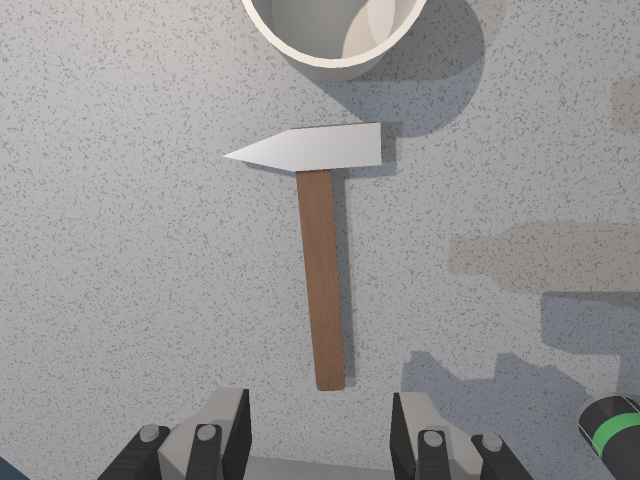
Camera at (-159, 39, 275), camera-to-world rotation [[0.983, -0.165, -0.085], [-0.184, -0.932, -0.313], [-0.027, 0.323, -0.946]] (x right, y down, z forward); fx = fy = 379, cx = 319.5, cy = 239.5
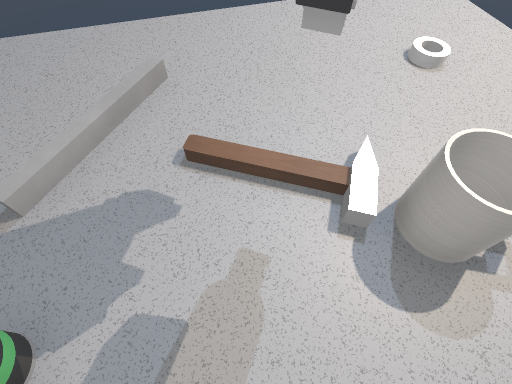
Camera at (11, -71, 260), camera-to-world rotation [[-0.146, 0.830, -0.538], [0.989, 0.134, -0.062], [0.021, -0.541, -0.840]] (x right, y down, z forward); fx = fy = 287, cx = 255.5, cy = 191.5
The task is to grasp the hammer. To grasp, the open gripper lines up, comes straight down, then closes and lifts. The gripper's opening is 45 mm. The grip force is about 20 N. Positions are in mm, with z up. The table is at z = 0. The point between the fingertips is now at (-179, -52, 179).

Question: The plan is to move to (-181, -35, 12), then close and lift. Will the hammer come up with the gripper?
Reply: Yes

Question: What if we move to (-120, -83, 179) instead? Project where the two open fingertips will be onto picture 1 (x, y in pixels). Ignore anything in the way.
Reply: (441, 465) and (578, 469)

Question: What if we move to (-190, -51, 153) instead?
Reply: (235, 367) and (352, 369)

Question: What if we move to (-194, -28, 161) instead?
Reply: (202, 328) and (331, 331)

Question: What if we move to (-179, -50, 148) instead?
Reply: (264, 350) and (378, 353)
